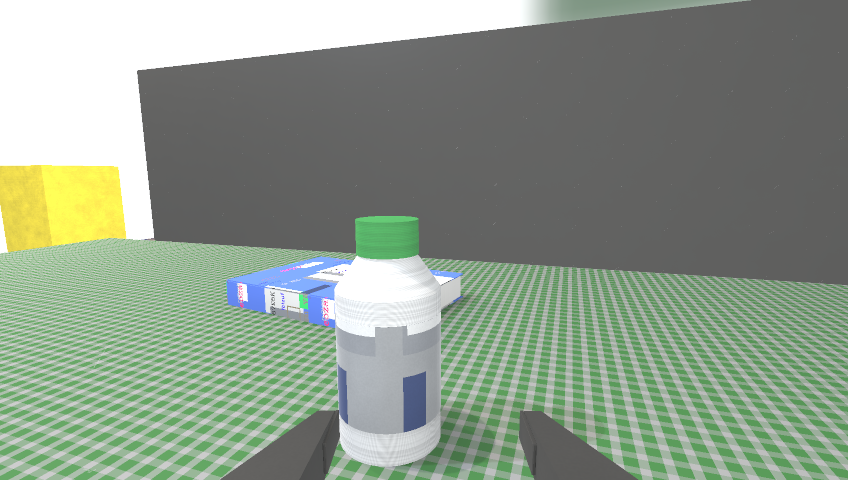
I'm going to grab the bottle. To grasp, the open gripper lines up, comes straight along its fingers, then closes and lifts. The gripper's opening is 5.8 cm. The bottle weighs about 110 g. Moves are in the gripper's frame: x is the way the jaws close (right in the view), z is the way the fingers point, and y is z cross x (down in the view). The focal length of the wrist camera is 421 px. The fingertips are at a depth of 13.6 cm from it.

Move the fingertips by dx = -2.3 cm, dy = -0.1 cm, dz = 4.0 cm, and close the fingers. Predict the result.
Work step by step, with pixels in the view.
Open fingertips: (305, 364) and (444, 364)
Their height above the table: 4.4 cm
Way in: clear.
The fingers overlap it by 0.4 cm from their tips.
They only catch its edge, so the first finger pushes it aside.
Answer: A finger catches its edge, and pushes it aside.
